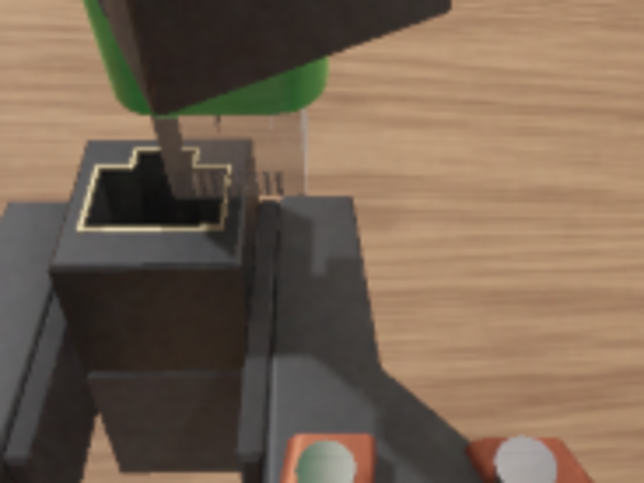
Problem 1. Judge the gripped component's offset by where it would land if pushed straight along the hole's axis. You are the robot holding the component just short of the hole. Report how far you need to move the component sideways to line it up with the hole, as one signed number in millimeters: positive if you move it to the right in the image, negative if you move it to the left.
-8 mm
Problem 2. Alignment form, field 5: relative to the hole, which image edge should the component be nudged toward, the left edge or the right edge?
Left edge
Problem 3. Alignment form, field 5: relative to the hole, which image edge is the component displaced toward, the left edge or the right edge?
Right edge
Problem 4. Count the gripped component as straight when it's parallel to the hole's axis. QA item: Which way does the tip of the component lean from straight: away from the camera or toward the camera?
The tip leans 9° away from the camera.
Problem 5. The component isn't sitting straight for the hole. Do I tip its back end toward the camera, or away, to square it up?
Away
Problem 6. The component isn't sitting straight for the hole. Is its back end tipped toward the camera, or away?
Toward
